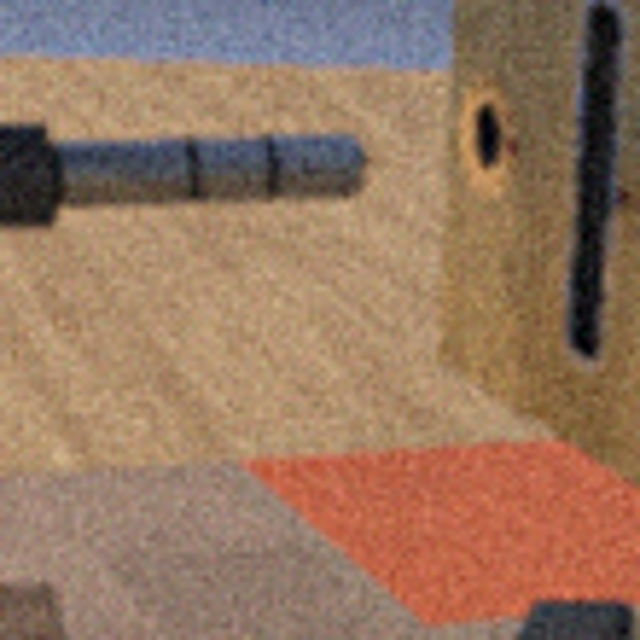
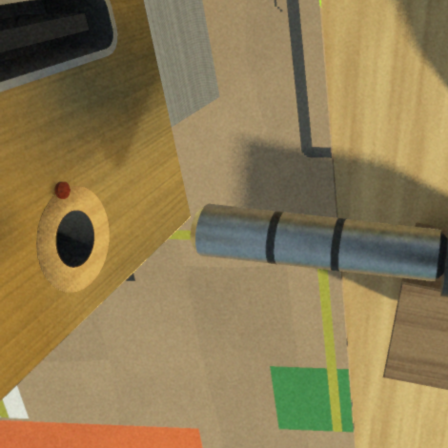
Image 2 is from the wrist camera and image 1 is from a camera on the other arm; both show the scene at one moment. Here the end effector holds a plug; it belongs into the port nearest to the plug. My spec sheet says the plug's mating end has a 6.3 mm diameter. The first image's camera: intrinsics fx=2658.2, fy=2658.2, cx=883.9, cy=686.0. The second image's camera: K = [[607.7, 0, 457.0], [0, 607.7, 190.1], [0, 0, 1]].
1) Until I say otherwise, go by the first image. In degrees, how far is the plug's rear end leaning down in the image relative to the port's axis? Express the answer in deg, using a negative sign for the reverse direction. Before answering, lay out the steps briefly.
Tip at (363, 165)
30 mm back along its center line: (48, 175)
If it were straight, that would be at (59, 170)
The difference has a component of 5.2 px down in the image
At about 10.95 px/mm, that's 5.2 / 10.95 = 0.5 mm
Its rear end leans asin(0.5 / 30) = 1° that way, so its tip points up in the image
Final answer: +1
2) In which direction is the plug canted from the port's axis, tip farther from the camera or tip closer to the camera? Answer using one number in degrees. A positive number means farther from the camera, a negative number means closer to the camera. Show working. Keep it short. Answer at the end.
If it were straight, the plug would be seen about 67° from end-on
It's seen about 76° from end-on
Its rear end leans 76 - 67 = 9° farther from the camera, so its tip points closer to the camera
Final answer: -9
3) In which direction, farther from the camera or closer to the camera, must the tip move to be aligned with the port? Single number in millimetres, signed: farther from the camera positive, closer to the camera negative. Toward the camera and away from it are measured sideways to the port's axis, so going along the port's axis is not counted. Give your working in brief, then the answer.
The first image: tip at (363, 165), port at (487, 135)
The second image: tip at (197, 228), port at (75, 238)
Let g be the gap along the axis, d the offset away from the first image's camera, and s the offset downward in the first image
s ≈ 2.8 mm
In the first image it looks 12.3 mm out along the axis: 0.9 g + 0.43 d = 12.3
In the second image it looks -1.2 mm across the axis (down is positive): 0.77 d - 0.64 s = -1.2
Solving: g = 13.3 mm, d = 0.8 mm
Final answer: -0.8
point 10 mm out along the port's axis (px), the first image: (395, 136)
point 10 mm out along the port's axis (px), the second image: (158, 238)
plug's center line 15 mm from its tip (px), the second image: (322, 242)
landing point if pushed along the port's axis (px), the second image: (90, 228)
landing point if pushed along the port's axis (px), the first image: (485, 163)
